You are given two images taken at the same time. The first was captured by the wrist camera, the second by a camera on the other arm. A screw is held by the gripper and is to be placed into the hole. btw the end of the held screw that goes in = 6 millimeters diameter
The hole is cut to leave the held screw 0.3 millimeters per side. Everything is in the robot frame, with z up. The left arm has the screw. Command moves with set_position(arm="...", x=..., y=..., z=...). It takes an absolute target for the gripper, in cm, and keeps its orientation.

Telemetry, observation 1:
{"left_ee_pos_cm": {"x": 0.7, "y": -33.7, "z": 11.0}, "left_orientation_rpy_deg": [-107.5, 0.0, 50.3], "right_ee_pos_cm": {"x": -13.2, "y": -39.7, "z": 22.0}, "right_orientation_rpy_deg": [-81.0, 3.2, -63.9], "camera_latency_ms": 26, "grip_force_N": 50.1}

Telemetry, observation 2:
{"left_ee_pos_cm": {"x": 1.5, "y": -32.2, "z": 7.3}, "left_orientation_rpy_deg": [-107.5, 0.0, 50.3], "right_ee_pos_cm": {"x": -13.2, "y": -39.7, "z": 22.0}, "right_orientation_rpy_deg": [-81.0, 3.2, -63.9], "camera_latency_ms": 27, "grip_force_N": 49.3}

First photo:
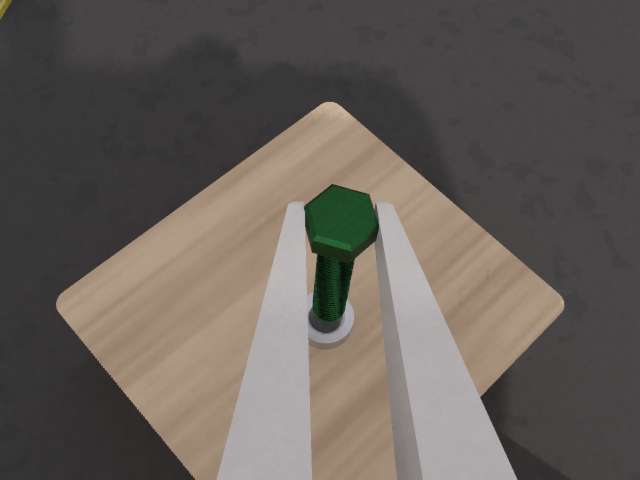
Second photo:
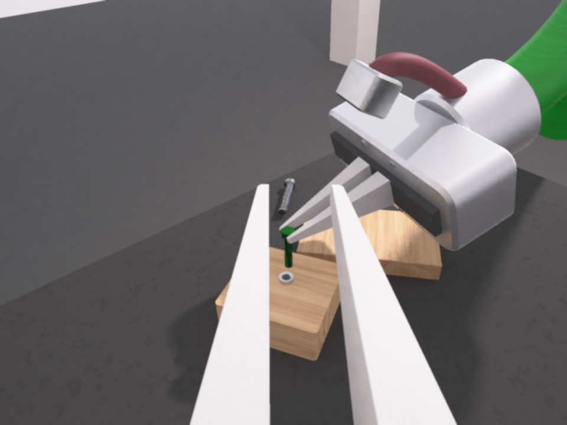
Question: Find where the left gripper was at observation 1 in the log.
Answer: {"x": 0.7, "y": -33.7, "z": 11.0}

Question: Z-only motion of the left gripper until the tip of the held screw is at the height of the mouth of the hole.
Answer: set_position(arm="left", x=1.5, y=-32.2, z=6.3)
